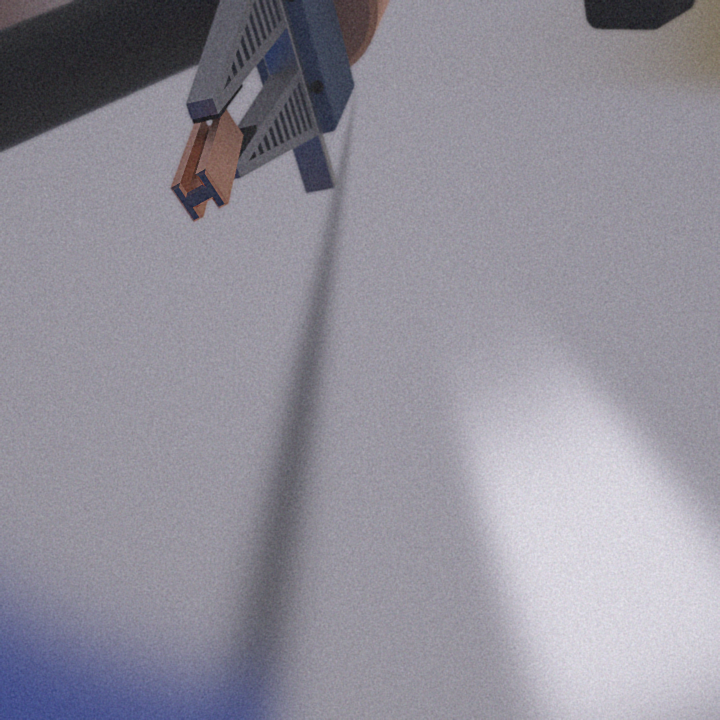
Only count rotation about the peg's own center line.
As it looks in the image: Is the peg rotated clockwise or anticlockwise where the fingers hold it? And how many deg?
13° anticlockwise
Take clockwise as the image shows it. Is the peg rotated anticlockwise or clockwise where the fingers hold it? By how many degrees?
13° anticlockwise
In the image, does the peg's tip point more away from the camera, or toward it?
Toward
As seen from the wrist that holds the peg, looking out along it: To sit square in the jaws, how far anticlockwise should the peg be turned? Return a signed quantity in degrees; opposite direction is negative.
13
